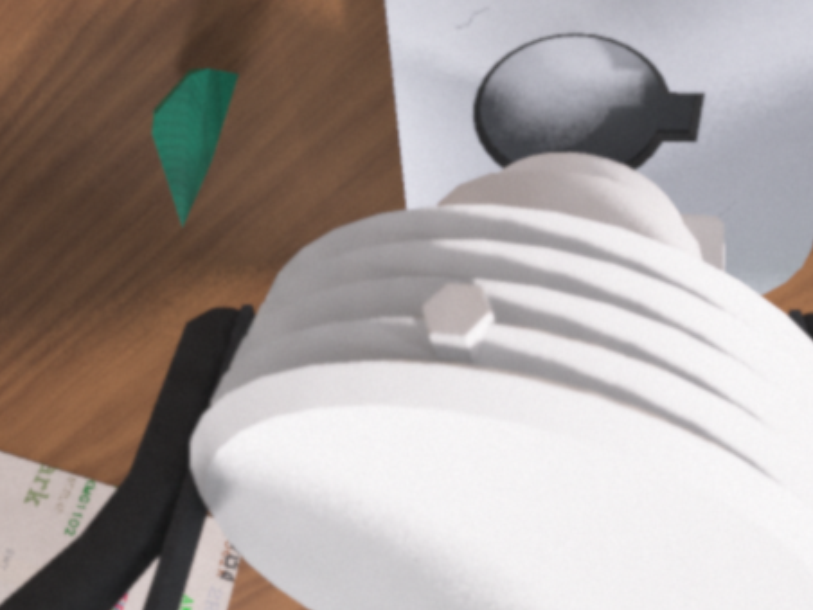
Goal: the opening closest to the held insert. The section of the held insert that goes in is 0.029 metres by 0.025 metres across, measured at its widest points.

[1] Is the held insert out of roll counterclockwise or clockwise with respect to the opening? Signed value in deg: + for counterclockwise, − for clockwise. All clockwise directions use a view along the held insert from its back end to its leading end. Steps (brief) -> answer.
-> Across its leading end, its midline runs from (467, 220) to (699, 233)
Matched to the opening, that would run from (466, 208) to (698, 245)
So it's rolled about 8° counterclockwise
=> 8

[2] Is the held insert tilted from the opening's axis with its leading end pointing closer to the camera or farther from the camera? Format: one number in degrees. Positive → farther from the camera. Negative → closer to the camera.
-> -2

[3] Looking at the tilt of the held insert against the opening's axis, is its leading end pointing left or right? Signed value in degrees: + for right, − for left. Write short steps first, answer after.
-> Leading end at (579, 226)
30 mm back along its center line: (529, 474)
If it were straight, that would be at (596, 472)
The difference has a component of 67.6 px left
At about 11.11 px/mm, that's 67.6 / 11.11 = 6.1 mm
Its back end leans asin(6.1 / 30) = 12° that way, so its leading end points right
=> 12
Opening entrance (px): (572, 116)
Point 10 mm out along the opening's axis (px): (575, 165)
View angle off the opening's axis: 39 deg
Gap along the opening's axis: 20.6 mm
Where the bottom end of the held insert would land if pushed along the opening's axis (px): (572, 117)
